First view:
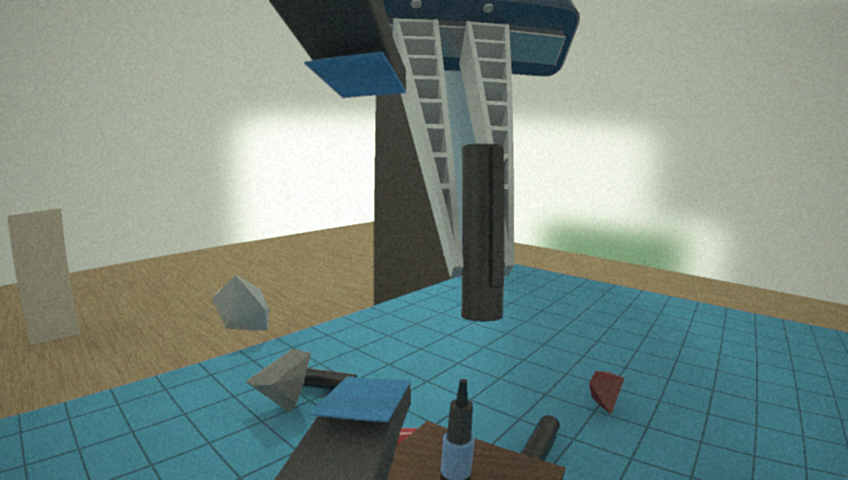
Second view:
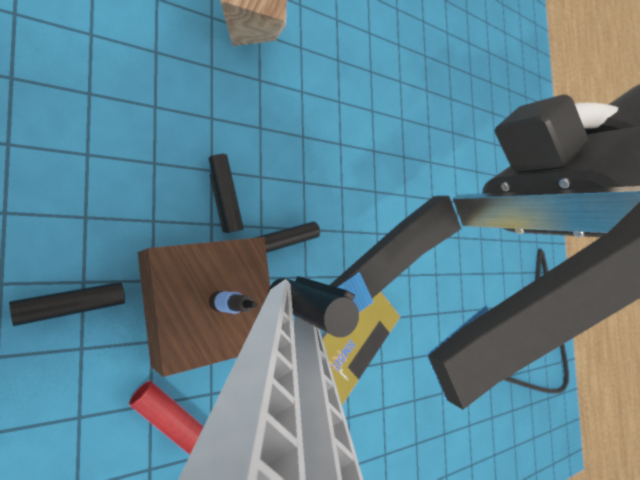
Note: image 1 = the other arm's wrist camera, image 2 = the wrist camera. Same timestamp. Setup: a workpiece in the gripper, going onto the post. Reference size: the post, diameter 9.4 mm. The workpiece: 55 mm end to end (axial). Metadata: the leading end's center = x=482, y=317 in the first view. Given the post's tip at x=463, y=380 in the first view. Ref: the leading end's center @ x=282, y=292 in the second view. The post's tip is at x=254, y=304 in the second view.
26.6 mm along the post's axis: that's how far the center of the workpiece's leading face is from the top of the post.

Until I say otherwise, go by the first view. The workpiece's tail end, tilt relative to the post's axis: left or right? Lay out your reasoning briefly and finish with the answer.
Leading end at x=482, y=317
50 mm back along its center line: x=483, y=161
If it were straight, that would be at x=491, y=159
The difference has a component of 7.9 px left
At about 3.24 px/mm, that's 7.9 / 3.24 = 2.4 mm
Its tail end leans asin(2.4 / 50) = 3° that way, so its leading end points right
Answer: left

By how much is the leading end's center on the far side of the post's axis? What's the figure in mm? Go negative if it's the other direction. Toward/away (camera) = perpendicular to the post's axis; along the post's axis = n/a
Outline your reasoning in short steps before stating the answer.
The first view: leading end at x=482, y=317, post at x=463, y=380
The second view: leading end at x=282, y=292, post at x=254, y=304
Let g be the gap along the axis, d the offset away from the first view's camera, and s the offset to the right in the first view
s ≈ 4.7 mm
In the first view it looks 20.6 mm out along the axis: 0.87 g + 0.5 d - 0.01 s = 20.6
In the second view it looks 11.6 mm out along the axis: 0.42 g - 0.69 d - 0.59 s = 11.6
Solving: g = 26.5 mm, d = -4.7 mm
Answer: -4.7

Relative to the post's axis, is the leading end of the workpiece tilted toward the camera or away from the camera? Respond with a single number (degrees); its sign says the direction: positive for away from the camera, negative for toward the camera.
-10
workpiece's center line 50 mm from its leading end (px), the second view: x=335, y=314
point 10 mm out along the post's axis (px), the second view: x=263, y=305
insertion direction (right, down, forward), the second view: [-0.55, 0.09, 0.83]
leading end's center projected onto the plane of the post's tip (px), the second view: x=257, y=291
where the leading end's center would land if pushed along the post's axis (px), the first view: x=476, y=388

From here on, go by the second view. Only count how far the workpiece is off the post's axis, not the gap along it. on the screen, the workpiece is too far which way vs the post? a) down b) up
b

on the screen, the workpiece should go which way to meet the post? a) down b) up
a

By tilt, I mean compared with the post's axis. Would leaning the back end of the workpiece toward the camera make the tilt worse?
Yes

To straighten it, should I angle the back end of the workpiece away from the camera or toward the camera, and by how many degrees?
Away from the camera, 6 degrees
